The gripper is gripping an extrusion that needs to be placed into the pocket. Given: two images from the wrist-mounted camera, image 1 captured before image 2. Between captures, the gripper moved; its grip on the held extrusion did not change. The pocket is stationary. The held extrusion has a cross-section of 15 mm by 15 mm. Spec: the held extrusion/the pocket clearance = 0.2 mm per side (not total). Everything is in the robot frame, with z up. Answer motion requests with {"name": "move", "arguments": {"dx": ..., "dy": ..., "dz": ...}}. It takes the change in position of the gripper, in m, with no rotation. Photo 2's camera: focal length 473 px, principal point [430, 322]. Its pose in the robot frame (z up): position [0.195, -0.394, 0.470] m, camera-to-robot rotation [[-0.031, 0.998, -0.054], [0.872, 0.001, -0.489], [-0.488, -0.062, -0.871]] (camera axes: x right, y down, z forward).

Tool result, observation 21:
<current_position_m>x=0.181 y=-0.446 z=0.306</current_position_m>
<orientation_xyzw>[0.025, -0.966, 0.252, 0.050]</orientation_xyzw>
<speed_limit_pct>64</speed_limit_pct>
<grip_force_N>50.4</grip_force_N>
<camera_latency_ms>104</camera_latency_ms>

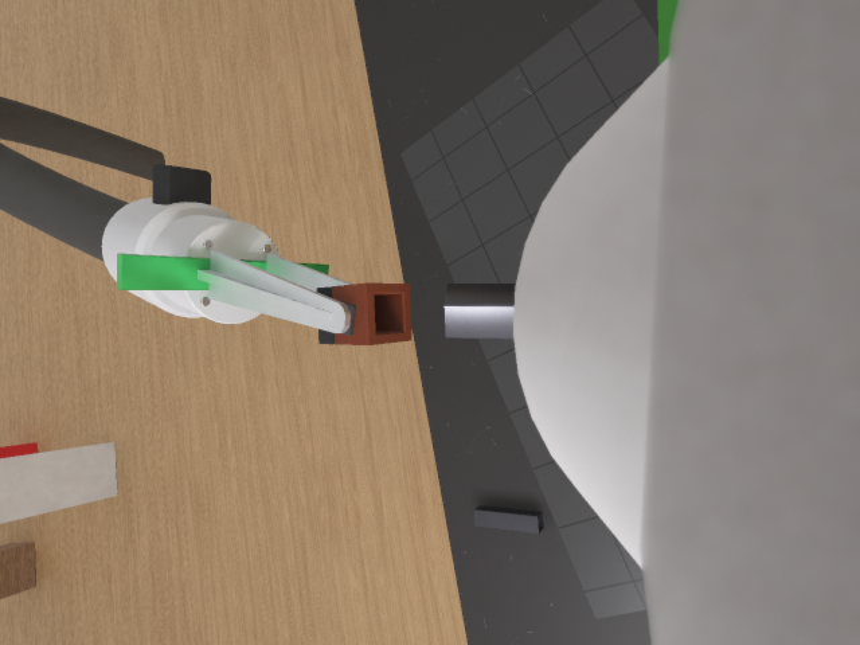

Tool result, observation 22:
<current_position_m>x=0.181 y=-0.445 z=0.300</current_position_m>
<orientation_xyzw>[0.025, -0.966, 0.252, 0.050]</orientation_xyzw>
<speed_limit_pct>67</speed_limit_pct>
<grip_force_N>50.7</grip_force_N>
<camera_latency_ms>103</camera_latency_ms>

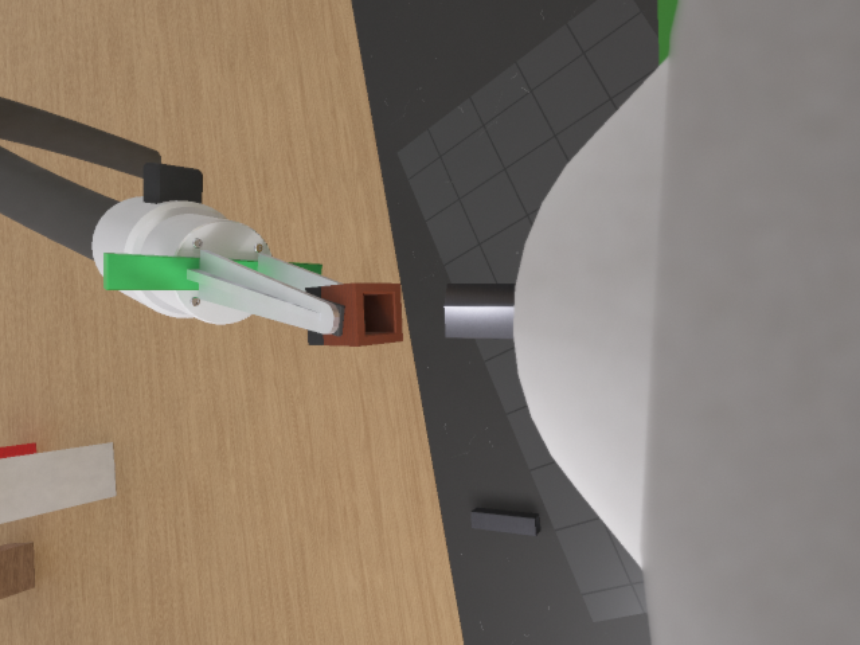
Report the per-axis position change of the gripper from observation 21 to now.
x=0.000 y=0.001 z=-0.006
